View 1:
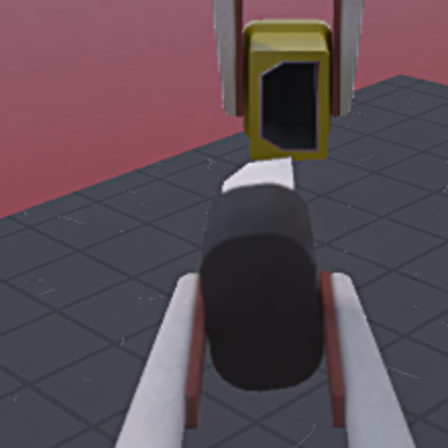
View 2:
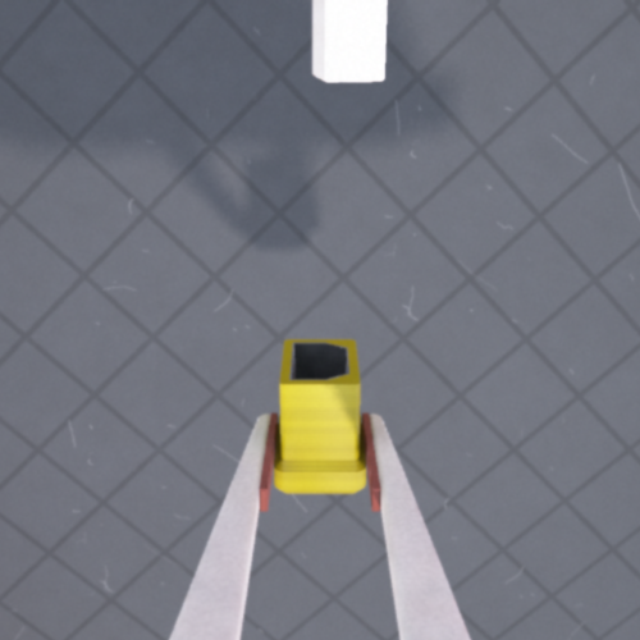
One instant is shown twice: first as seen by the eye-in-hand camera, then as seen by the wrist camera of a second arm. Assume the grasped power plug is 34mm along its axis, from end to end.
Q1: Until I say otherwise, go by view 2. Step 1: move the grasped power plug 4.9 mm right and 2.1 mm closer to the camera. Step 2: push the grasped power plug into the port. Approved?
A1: No. That move goes the wrong way. Roll the grasped power plug 7° clockwise, as seen from its tail end. Shift the grasped power plug 4.9 mm left and 2.1 mm closer to the camera. Then slide it straight in.
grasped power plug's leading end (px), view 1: (263, 215)
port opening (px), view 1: (289, 106)
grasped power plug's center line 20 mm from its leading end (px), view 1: (262, 268)
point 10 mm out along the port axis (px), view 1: (290, 121)
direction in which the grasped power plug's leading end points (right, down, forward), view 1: [-0.01, -0.29, 0.96]
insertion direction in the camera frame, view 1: [-0.01, -0.28, 0.96]
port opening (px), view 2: (320, 360)
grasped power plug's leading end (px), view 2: (347, 78)
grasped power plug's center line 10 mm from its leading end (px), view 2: (348, 16)
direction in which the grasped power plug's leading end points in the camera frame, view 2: [0.00, 0.93, 0.36]
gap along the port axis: 53.3 mm
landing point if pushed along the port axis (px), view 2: (344, 356)
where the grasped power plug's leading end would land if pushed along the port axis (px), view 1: (263, 116)
